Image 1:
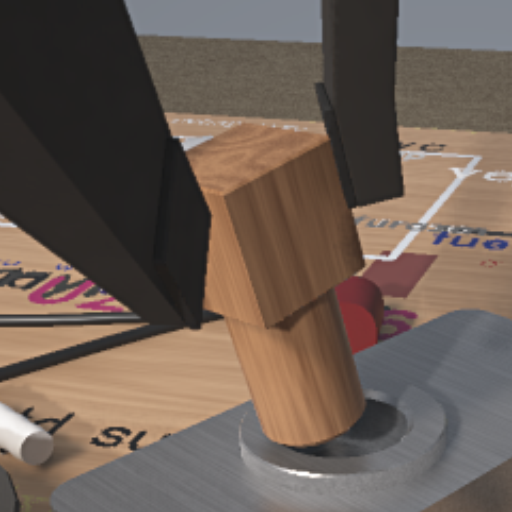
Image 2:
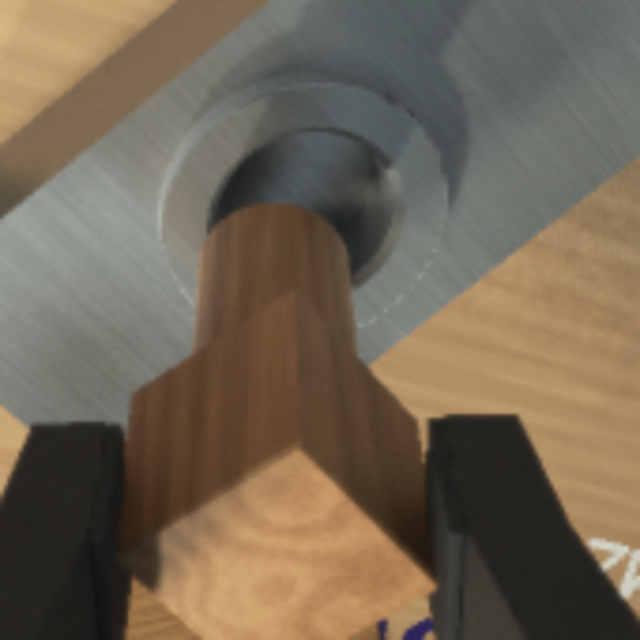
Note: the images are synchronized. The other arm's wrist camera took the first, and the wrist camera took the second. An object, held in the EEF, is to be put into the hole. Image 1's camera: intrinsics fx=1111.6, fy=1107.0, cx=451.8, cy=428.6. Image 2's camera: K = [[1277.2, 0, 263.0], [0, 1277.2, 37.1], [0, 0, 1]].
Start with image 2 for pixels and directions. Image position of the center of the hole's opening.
(307, 219)
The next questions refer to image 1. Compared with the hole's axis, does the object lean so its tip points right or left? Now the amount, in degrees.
11° right
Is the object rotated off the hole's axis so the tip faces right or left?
right
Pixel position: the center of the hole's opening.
(343, 421)
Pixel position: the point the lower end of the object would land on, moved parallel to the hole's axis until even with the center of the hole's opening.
(316, 433)
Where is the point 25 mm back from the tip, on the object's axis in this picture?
(284, 318)
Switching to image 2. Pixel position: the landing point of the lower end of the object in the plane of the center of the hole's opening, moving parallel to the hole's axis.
(269, 248)
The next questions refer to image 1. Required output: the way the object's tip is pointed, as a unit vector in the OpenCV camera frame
[0.18, 0.81, 0.56]
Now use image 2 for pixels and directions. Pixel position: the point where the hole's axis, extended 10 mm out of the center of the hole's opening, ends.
(323, 253)
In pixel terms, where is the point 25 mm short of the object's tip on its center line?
(275, 367)
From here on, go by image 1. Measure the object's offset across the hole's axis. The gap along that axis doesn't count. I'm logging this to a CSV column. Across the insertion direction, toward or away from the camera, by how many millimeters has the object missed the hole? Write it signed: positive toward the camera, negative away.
5
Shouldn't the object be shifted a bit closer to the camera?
No
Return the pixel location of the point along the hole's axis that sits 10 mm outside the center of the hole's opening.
(340, 379)
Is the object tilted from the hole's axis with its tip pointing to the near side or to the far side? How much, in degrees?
4° to the far side
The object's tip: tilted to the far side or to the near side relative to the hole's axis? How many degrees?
4° to the far side
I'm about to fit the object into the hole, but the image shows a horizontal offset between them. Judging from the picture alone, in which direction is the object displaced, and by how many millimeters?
Left, 6 mm.
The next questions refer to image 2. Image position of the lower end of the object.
(273, 258)
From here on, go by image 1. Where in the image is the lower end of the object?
(316, 421)
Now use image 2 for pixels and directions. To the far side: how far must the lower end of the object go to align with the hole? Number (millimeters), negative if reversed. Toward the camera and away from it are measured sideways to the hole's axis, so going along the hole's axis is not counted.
-2
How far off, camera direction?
2 mm too far from the camera.
